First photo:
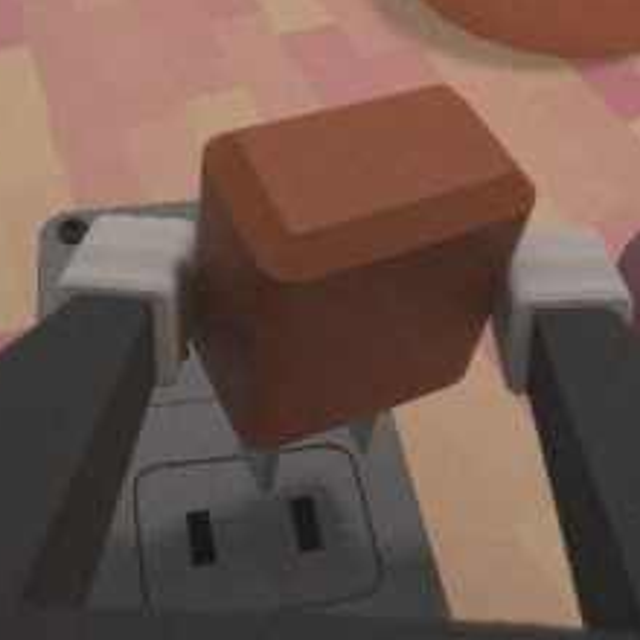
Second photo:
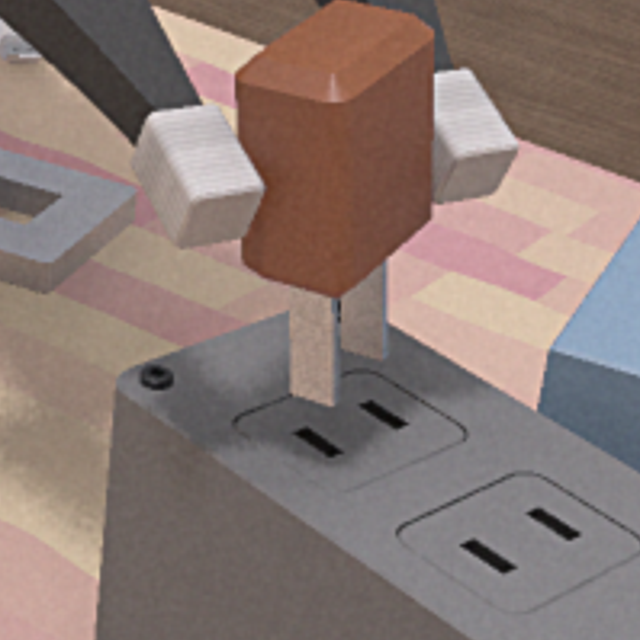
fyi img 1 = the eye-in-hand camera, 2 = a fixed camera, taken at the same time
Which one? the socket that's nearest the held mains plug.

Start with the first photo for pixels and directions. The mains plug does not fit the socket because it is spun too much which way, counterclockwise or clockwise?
counterclockwise
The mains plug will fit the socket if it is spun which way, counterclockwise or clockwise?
clockwise
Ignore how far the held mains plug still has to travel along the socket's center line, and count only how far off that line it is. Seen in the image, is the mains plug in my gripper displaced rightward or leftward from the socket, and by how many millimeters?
Rightward, 6.9 mm
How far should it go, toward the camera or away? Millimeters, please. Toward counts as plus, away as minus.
+3.6 mm
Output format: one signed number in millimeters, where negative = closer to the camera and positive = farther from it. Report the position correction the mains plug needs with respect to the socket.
-3.6
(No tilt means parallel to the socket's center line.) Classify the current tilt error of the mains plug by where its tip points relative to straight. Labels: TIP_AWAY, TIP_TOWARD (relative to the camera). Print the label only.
TIP_AWAY
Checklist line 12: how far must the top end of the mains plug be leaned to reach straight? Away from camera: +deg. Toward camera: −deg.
3°
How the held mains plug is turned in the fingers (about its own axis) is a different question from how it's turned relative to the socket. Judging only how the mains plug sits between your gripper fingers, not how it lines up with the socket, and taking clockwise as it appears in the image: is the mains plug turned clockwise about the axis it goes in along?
No
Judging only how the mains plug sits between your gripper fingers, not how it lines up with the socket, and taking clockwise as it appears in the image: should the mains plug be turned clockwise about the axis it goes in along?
Yes
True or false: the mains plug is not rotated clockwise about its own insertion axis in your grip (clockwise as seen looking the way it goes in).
True
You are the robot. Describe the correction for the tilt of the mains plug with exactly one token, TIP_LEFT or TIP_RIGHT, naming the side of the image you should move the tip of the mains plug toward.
TIP_RIGHT
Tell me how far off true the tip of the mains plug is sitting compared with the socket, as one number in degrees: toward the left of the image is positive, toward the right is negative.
7°
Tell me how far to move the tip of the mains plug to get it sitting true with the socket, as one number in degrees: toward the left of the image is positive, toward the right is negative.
-7°
